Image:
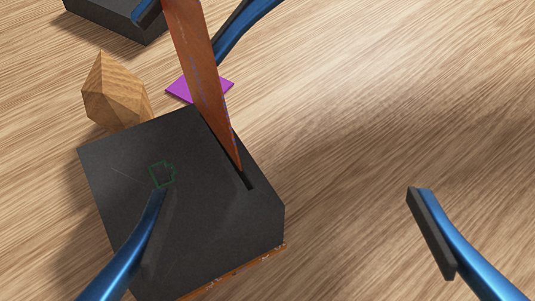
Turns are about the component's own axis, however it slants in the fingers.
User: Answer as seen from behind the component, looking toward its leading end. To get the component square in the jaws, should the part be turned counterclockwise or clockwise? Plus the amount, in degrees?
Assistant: Counterclockwise, 24 deg
